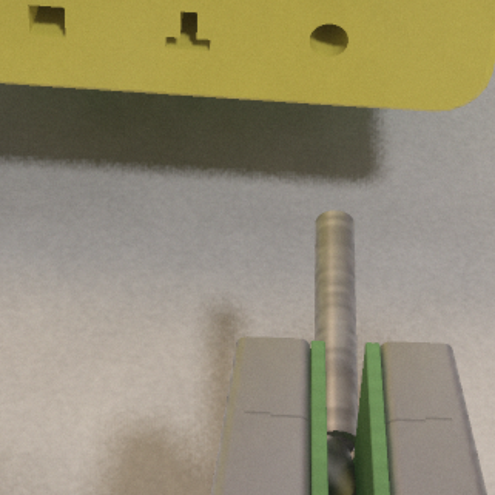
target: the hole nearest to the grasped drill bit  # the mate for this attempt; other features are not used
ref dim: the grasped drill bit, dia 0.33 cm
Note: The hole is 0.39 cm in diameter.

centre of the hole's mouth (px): (328, 40)
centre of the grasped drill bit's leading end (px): (334, 220)
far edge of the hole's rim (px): (329, 56)
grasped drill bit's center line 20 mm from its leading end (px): (336, 425)
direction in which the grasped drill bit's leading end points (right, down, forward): [0.02, -0.73, 0.69]
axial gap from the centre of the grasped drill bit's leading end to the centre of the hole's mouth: 27.3 mm
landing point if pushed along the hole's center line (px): (329, 40)
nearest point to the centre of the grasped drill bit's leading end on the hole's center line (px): (333, 220)

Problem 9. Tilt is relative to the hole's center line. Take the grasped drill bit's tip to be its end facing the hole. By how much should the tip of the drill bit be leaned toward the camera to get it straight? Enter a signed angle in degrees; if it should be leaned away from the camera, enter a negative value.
-7°

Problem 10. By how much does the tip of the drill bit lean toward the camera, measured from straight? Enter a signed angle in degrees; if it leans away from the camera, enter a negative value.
7°

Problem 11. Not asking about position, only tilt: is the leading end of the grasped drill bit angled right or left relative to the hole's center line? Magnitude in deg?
right, 1°
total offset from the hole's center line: 0.1 mm
